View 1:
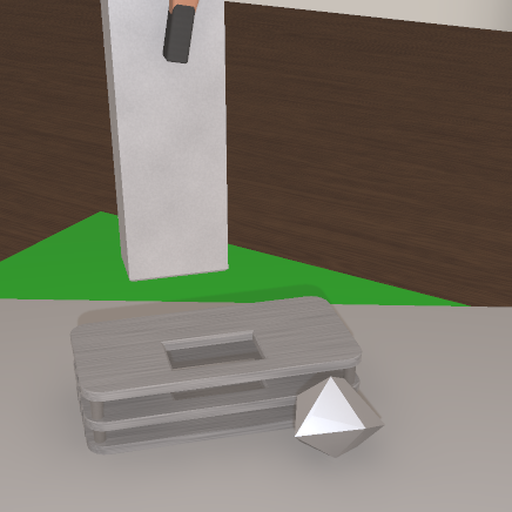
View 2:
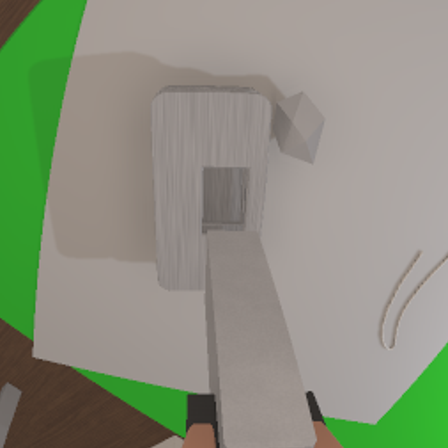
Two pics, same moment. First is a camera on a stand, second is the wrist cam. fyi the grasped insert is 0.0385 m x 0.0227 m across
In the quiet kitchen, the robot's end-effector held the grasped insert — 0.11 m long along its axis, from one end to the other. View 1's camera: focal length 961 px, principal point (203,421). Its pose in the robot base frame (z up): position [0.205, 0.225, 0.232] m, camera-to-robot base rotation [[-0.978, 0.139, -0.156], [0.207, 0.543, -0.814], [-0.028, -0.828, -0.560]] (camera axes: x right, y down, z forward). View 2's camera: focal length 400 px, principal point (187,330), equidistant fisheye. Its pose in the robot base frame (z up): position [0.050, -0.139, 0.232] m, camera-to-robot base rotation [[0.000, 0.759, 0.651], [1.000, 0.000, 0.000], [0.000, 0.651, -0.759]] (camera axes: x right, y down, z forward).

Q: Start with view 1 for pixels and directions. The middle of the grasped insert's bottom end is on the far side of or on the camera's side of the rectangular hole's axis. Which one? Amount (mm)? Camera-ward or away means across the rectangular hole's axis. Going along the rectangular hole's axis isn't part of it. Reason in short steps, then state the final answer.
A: View 1: tip at (174,265), rectangular hole at (214,349)
View 2: tip at (229,266), rectangular hole at (224,203)
Let g be the gap along the axis, d the offset away from view 1's camera, and s the offset to the right in view 1
s ≈ -15.0 mm
In view 1 it looks 33.6 mm out along the axis: 0.87 g + 0.5 d + 0.01 s = 33.6
In view 2 it looks -3.4 mm across the axis (right is positive): -0.91 d + 0.41 s = -3.4
Solving: g = 40.5 mm, d = -3.0 mm
Answer: 3.0 mm to the camera's side
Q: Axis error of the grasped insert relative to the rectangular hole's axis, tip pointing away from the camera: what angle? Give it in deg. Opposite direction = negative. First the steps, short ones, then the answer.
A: If it were straight, the grasped insert would be seen about 65° from end-on
It's seen about 65° from end-on
Its rear end leans 65 - 65 = 0°
Answer: 0
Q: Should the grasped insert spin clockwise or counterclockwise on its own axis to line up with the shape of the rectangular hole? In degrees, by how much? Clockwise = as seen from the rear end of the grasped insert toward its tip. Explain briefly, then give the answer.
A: Across its tip, its midline runs from (128,270) to (218,260)
Matched to the rectangular hole, that would run from (128,270) to (218,260)
So it's rolled about 0°
Answer: 0 degrees
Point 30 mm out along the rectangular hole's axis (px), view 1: (212,285)
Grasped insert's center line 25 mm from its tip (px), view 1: (171,204)
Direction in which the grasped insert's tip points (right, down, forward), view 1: [0.03, 0.83, 0.56]
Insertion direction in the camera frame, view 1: [0.03, 0.83, 0.56]
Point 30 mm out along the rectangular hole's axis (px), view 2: (229,227)
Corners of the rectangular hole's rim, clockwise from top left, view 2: (203,168), (248,169), (243,235), (202,234)
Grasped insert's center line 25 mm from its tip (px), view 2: (234,297)
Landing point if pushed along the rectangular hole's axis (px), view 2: (223,228)
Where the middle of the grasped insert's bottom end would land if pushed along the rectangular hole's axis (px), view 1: (178,354)
